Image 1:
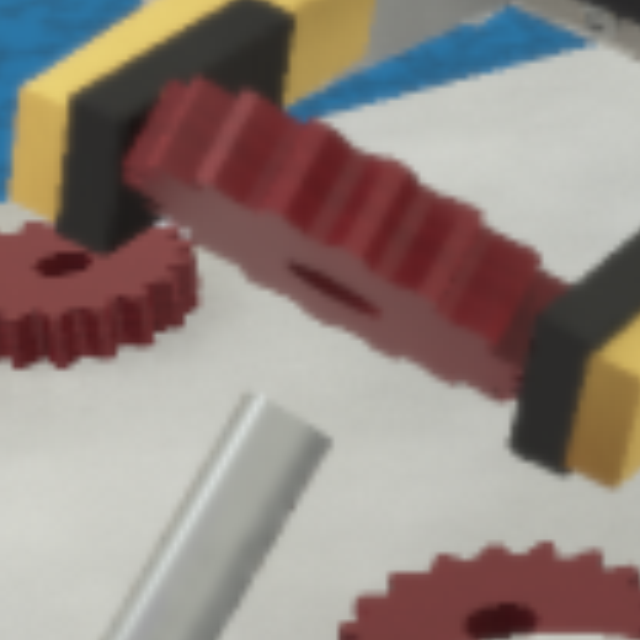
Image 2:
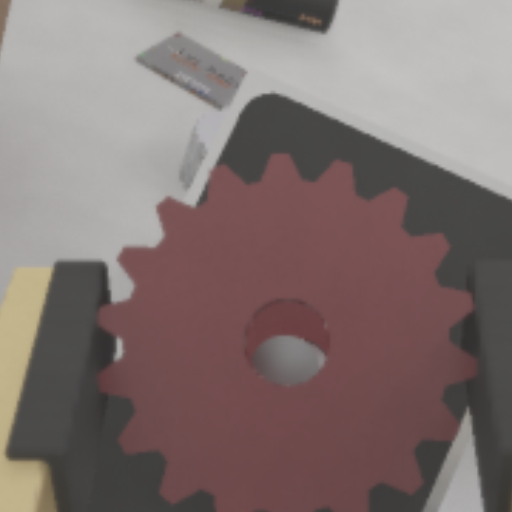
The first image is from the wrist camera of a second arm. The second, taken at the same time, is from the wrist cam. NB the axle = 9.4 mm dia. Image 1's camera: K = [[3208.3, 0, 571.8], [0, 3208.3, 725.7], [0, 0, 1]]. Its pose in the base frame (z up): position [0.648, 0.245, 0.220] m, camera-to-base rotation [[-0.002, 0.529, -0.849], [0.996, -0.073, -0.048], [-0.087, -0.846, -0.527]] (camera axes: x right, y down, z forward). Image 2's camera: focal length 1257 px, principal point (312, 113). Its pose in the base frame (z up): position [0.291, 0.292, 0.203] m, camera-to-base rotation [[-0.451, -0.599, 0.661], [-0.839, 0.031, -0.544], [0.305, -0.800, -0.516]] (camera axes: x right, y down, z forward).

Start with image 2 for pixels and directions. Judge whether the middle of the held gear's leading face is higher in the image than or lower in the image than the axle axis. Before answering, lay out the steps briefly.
Leading end at (288, 343), axle at (284, 371)
Gap along the axis ≈ 12.0 mm
Pushed straight on, it lands at (292, 344)
Its miss has a component of 27.2 px toward the top of the picture
Scale that way ≈ 7.78 px/mm
Offset = 27.2 / 7.78 = 3.5 mm
Answer: higher

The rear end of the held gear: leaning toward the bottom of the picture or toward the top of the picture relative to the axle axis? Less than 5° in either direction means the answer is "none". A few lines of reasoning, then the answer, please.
Leading end at (288, 343)
10 mm back along its center line: (286, 341)
If it were straight, that would be at (283, 342)
The difference has a component of 0.7 px toward the top of the picture
At about 8.92 px/mm, that's 0.7 / 8.92 = 0.1 mm
Its rear end leans asin(0.1 / 10) = 1° that way, so its leading end points toward the bottom of the picture
Answer: none
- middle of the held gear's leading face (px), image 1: (333, 289)
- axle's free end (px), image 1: (288, 417)
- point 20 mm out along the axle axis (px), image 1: (396, 232)
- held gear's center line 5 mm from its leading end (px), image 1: (359, 242)
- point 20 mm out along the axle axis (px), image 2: (275, 373)
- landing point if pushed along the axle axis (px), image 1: (268, 402)
